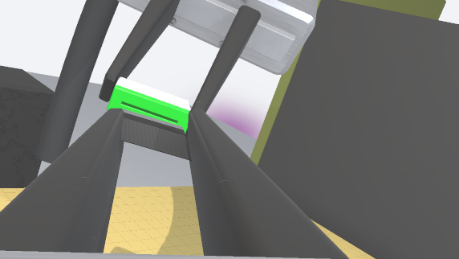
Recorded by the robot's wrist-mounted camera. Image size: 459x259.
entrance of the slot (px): (149, 112)
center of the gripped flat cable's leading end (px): (152, 118)
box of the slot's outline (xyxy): [121, 101, 177, 123]
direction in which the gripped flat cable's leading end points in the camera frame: [-0.04, -0.27, 0.96]
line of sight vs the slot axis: 14 deg
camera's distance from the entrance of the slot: 17.9 cm
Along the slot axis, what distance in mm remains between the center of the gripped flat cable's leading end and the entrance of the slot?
Can't tell exactly from nearly end-on: about 4 to 23 mm. A side view would help.
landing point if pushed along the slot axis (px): (153, 108)
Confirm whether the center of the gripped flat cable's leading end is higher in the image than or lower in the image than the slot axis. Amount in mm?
2 mm higher
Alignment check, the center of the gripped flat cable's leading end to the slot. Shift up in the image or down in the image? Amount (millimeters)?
2 mm down
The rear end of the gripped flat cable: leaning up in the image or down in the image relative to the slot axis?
down
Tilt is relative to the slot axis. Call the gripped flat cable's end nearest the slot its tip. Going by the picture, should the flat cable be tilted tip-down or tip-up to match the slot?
tip-down
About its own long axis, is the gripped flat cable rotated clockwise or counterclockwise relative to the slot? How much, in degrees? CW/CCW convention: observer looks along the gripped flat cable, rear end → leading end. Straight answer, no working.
2 deg counterclockwise
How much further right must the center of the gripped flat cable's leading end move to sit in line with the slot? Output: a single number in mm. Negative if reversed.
-1
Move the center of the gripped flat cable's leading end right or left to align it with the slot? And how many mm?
1 mm left
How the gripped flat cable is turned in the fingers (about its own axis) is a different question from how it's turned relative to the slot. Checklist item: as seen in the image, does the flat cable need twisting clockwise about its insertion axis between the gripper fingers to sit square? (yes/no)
No
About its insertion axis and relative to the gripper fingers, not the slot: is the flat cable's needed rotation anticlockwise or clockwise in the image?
anticlockwise
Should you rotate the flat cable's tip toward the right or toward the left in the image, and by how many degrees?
Toward the right, 4°
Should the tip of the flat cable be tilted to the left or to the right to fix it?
The tip should be tilted to the right.
